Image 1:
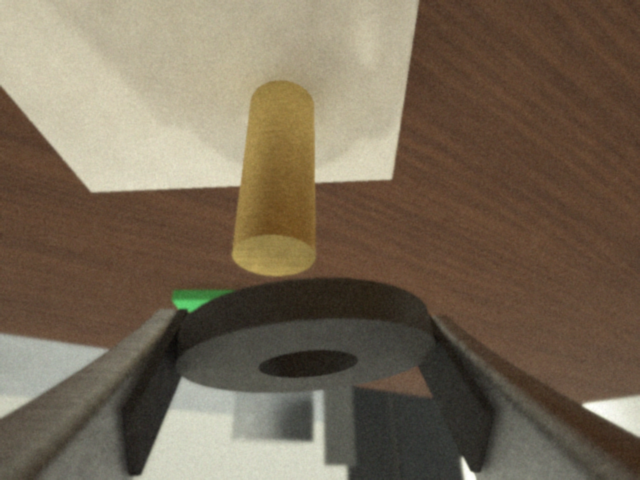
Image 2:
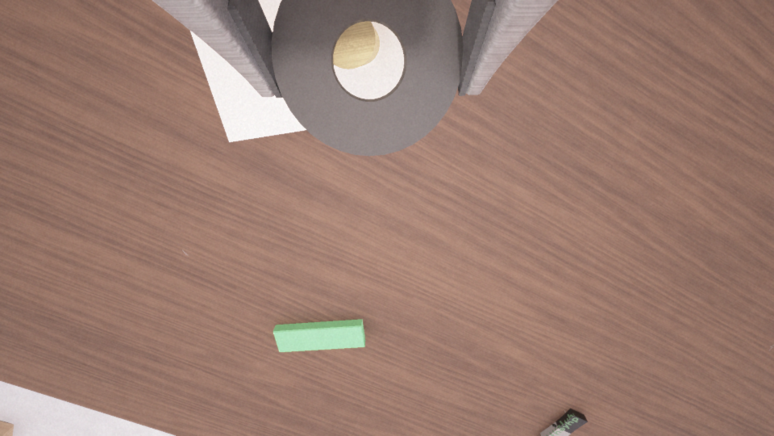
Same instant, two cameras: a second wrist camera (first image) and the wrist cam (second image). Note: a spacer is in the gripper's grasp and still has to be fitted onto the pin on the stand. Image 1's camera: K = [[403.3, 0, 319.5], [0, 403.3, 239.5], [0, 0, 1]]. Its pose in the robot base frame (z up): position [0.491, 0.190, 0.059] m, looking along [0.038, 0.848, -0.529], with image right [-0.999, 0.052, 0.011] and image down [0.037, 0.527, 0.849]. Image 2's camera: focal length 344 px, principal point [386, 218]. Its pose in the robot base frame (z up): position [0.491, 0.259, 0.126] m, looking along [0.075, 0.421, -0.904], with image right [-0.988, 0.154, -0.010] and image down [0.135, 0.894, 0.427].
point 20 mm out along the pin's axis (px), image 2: [336, 34]
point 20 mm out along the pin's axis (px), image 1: [267, 368]
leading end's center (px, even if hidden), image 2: [368, 61]
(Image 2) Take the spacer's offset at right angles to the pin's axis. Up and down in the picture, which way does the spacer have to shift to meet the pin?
Up
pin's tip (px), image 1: [274, 257]
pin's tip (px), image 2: [347, 38]
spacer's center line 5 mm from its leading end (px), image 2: [369, 62]
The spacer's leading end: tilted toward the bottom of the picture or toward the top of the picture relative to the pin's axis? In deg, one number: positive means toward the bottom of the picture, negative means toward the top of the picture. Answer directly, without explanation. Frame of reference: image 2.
0
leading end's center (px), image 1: [306, 331]
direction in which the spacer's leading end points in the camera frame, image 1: [-0.08, -0.85, 0.52]
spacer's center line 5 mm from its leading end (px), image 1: [308, 359]
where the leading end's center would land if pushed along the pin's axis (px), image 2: [371, 61]
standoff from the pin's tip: 11.9 mm
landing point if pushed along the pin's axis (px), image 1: [306, 272]
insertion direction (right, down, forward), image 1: [-0.01, -0.85, 0.53]
